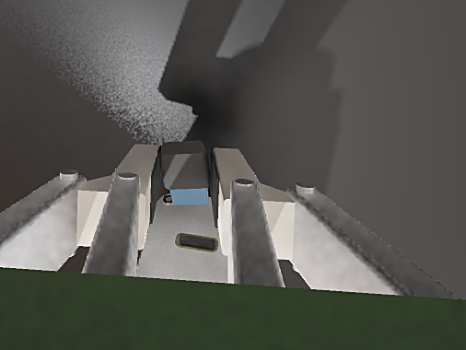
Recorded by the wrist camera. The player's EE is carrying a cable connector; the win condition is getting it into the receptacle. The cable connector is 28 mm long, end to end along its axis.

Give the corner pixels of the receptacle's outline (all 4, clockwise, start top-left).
[178, 234], [216, 240], [215, 251], [176, 244]
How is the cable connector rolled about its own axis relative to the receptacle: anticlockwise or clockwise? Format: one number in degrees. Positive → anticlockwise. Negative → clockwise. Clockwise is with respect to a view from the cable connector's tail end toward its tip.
8
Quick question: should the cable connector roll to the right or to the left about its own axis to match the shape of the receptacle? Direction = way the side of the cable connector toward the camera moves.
Left
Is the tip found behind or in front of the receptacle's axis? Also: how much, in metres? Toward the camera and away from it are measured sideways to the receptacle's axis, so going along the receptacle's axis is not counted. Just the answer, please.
0.011 m behind
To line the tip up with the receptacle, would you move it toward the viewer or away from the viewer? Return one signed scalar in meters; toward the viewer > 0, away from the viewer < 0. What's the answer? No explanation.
0.011
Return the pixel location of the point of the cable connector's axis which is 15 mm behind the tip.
[186, 173]
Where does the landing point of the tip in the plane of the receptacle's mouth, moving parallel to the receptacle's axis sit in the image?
[190, 217]
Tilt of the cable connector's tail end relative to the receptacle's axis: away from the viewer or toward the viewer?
Toward
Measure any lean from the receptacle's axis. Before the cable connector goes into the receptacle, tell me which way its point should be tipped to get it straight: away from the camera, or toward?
Toward
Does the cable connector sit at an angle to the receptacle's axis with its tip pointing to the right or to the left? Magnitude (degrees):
6° right
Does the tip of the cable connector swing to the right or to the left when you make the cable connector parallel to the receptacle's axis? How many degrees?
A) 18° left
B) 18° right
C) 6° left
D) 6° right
C
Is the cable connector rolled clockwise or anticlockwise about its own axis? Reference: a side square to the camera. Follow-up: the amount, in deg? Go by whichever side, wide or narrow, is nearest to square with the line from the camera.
8° clockwise
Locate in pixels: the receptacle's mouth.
[196, 242]
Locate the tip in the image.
[190, 200]
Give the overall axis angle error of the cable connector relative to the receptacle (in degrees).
8
